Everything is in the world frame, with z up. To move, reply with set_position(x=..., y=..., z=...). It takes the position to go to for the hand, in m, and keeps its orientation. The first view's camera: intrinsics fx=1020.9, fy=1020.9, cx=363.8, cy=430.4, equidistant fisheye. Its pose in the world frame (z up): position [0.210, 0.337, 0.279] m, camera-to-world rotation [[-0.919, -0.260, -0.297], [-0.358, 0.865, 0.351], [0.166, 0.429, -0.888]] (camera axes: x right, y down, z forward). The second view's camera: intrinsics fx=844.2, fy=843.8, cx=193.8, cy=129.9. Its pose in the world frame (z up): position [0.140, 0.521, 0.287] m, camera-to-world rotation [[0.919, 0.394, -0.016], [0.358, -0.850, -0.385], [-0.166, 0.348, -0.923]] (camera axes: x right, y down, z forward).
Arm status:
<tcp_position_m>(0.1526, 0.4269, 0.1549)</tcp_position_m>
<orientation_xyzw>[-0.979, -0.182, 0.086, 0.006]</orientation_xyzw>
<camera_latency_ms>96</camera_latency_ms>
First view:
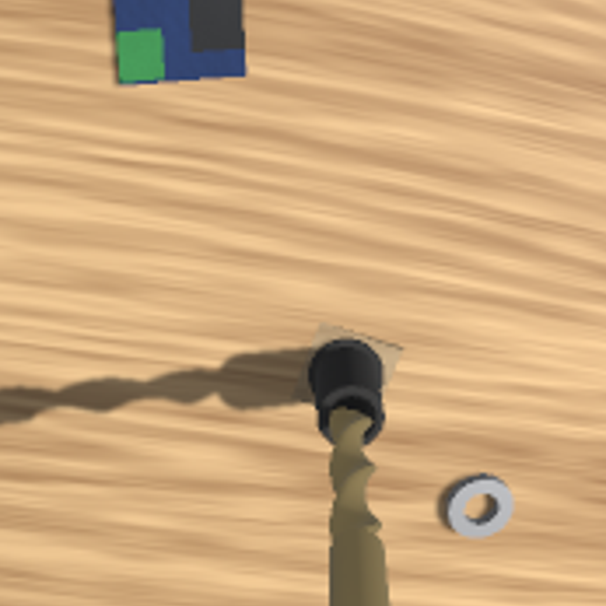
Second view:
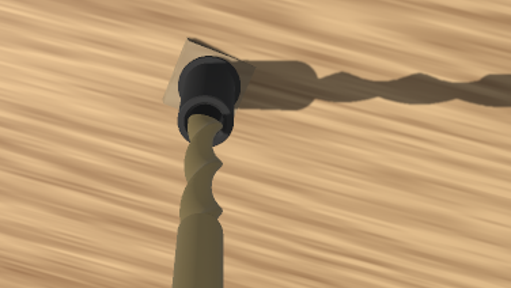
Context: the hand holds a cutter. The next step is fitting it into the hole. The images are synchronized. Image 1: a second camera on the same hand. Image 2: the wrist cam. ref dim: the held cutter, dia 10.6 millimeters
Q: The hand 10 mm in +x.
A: set_position(x=0.1626, y=0.4269, z=0.1549)

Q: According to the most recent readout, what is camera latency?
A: 96 ms

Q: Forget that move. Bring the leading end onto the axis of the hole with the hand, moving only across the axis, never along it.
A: set_position(x=0.1526, y=0.4270, z=0.1549)
